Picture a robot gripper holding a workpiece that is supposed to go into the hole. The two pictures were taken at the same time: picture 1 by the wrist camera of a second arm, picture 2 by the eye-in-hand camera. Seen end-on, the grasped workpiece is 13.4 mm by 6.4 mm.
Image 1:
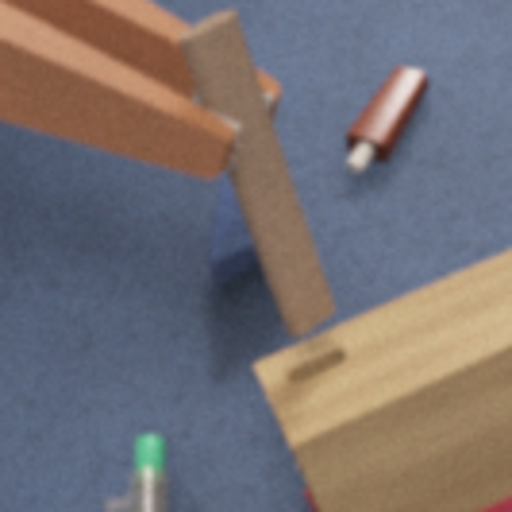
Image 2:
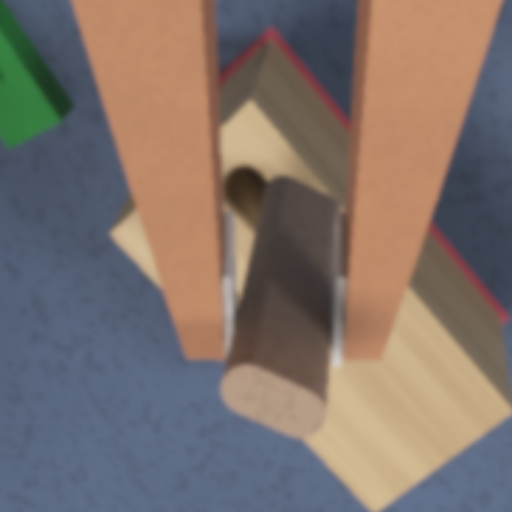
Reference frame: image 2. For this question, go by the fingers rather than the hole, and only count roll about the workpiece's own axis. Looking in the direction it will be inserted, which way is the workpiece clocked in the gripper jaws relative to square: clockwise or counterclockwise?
Clockwise
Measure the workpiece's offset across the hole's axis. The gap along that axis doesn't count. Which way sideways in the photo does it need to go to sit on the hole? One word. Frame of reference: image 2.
left
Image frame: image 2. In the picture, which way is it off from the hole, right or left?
right
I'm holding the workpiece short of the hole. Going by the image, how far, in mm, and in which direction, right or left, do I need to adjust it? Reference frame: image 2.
7 mm, left
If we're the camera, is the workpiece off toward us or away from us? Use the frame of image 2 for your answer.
toward us
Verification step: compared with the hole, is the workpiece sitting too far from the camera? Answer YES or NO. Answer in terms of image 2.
NO
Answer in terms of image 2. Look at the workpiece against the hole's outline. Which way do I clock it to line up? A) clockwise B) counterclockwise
A
